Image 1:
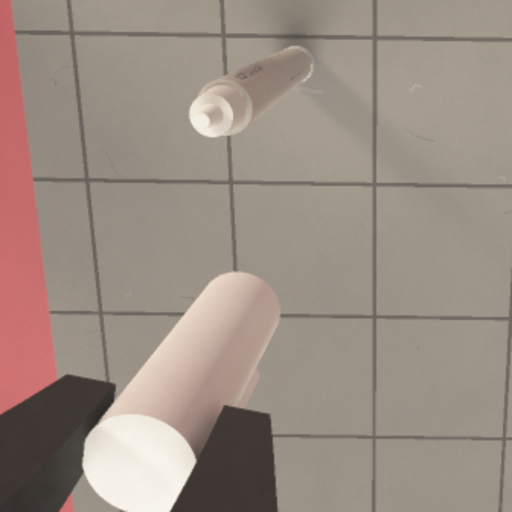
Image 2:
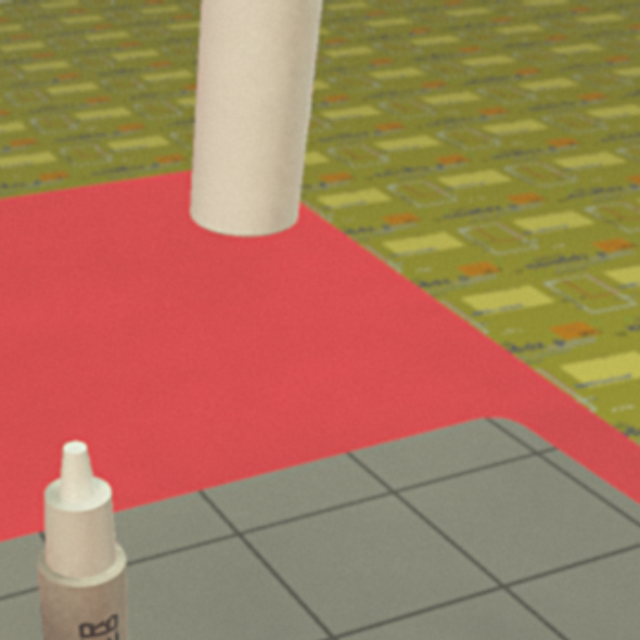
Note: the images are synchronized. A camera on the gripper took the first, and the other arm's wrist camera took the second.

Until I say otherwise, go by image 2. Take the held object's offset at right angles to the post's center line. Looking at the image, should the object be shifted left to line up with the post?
Yes
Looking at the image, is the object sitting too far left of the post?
No
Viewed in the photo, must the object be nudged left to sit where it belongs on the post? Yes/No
Yes
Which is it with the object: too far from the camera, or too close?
Too far from the camera, 22 mm.
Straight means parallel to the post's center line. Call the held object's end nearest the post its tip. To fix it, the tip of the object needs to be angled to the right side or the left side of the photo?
It needs to be angled to the right side.
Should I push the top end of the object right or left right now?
Left
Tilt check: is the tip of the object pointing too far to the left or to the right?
left
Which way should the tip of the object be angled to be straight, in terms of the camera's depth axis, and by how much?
Toward the camera, 2°
